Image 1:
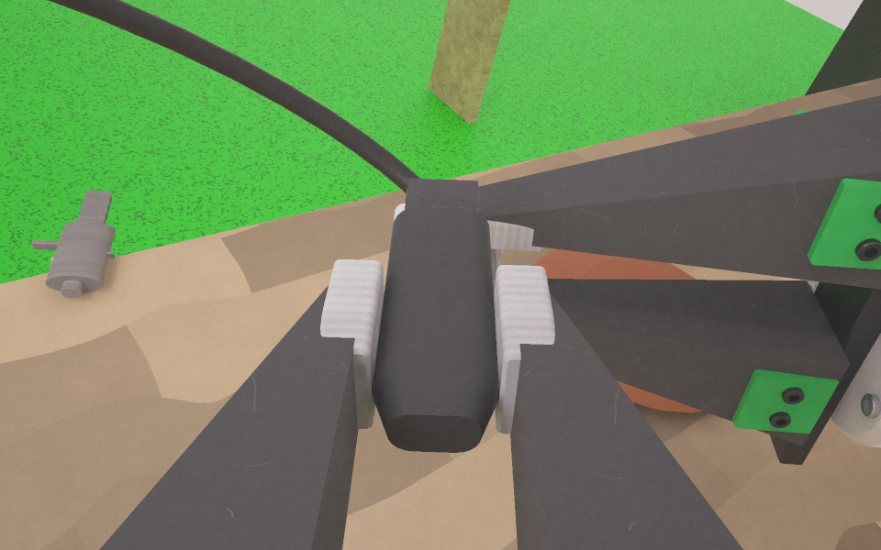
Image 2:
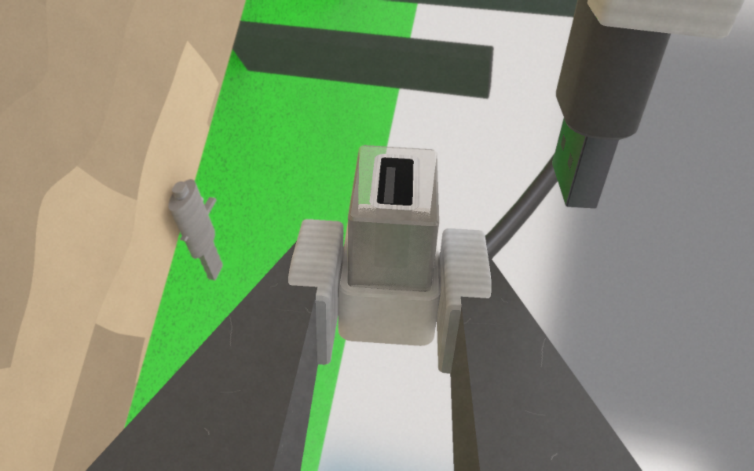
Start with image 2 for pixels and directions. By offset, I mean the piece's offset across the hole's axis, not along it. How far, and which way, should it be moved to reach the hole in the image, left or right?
26.0 mm left

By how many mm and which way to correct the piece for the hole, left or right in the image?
26.0 mm left

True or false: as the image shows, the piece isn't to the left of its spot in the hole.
True
